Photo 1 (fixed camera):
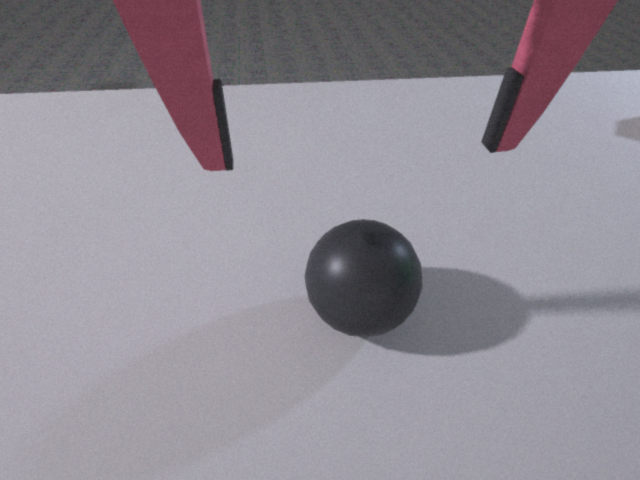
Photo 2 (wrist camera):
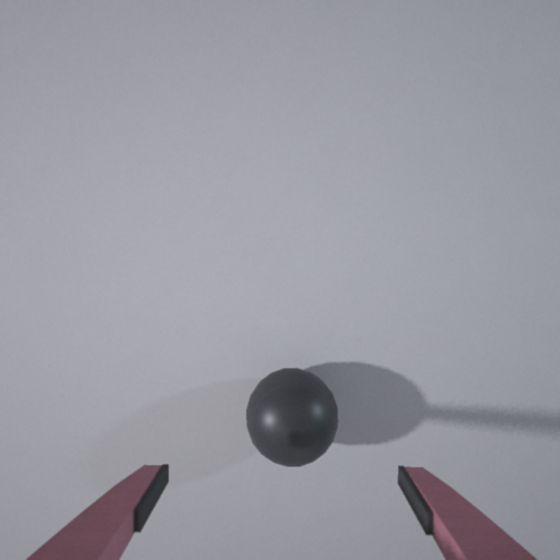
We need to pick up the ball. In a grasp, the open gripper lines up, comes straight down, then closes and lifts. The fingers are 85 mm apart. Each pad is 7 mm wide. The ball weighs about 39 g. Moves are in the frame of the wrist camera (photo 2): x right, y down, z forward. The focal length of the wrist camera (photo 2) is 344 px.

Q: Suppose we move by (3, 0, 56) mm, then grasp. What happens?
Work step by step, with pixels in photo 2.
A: Open fingertips: (208, 414) and (366, 415)
Their height above the table: 28 mm
Way in: clear.
The fingers overlap it by 22 mm from their tips.
Width at the pads: 48 mm
Once gripped, the pads press on it about 10° from head-on.
Weight: about 39 g
Center of mass: (291, 415), 1 mm horizontally from the middle of where it's gripped
The pads can hold that.
Answer: It's held firmly, and lifts cleanly.

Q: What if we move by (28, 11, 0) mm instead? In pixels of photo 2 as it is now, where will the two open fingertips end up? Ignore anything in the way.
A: (245, 501) and (474, 503)
